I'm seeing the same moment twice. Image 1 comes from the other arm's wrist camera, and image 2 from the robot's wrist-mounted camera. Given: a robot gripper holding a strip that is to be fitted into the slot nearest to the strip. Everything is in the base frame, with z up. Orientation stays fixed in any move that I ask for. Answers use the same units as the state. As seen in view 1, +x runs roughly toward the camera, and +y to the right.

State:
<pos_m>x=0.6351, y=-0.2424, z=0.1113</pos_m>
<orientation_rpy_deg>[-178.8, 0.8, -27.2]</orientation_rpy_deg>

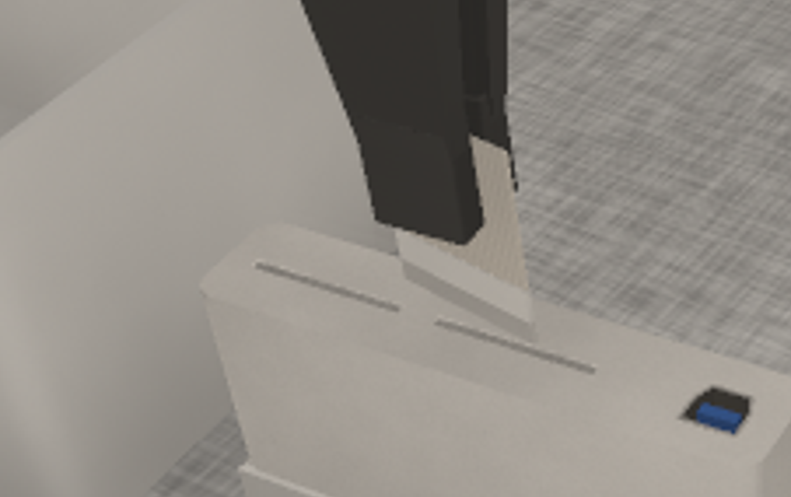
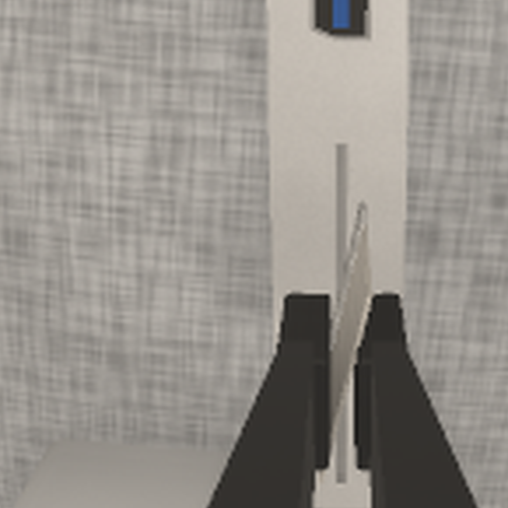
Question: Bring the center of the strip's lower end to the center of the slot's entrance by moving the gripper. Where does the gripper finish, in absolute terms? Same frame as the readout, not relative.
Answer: x=0.6378, y=-0.2359, z=0.1063
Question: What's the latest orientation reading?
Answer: [-178.8, 0.8, -27.2]
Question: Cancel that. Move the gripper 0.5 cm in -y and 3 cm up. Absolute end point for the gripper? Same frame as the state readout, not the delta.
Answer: x=0.6351, y=-0.2474, z=0.1413
